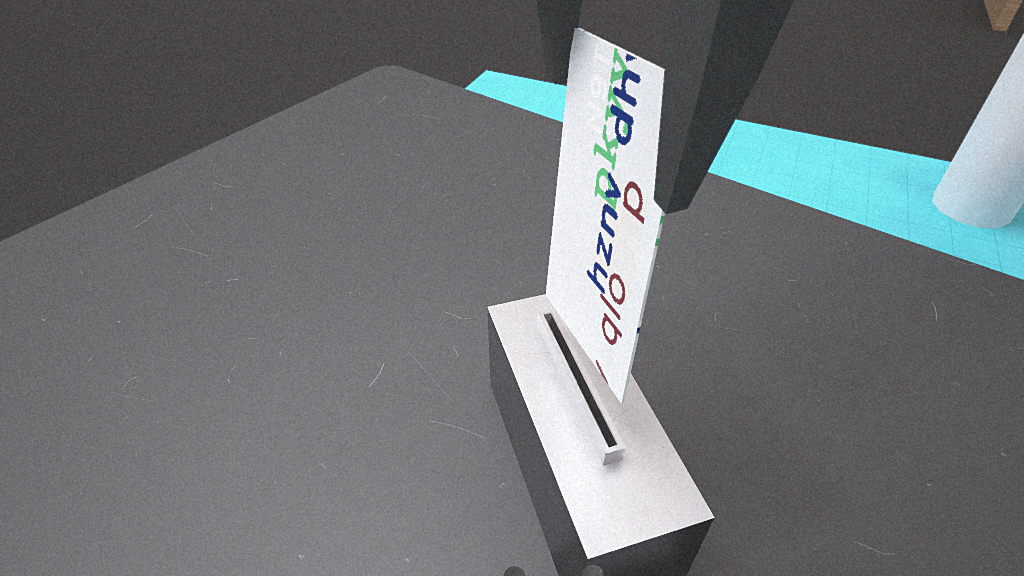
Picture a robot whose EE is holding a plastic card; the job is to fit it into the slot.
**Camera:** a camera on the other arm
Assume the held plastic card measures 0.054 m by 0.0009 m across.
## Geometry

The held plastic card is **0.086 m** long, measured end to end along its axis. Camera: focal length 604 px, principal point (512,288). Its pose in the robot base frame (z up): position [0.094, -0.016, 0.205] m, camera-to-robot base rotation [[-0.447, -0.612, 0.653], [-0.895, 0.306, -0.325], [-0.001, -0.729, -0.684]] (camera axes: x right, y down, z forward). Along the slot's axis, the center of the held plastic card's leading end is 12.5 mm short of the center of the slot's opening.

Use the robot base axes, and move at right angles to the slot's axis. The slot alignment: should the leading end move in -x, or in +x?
-x
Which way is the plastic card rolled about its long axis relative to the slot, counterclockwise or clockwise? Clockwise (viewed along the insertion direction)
counterclockwise
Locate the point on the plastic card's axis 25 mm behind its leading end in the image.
(590,275)
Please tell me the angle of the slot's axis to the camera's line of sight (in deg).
39
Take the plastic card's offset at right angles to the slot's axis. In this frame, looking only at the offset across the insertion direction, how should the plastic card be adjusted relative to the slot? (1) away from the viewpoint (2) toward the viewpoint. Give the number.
2
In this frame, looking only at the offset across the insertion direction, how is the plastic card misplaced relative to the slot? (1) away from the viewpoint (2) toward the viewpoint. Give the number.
1
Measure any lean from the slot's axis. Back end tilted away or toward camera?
away
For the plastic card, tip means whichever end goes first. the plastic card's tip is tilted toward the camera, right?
yes
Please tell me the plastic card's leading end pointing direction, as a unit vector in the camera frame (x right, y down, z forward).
[-0.05, 0.83, 0.56]
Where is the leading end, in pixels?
(580,343)
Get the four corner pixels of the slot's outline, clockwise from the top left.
(543,313), (551,312), (617,444), (608,446)
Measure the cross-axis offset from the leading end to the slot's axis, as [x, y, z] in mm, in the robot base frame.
[-1.0, 0.8, 0.0]
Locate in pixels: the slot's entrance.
(577,372)
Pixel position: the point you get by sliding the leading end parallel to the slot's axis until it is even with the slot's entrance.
(577,369)
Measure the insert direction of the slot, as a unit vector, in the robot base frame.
[0.00, 0.00, -1.00]
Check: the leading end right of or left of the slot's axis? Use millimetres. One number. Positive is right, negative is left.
0.0
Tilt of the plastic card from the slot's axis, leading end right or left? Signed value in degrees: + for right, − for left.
-1
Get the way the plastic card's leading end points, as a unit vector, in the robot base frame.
[-0.12, 0.12, -0.99]
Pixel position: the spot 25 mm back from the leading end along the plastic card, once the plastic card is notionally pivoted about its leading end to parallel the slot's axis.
(587,283)
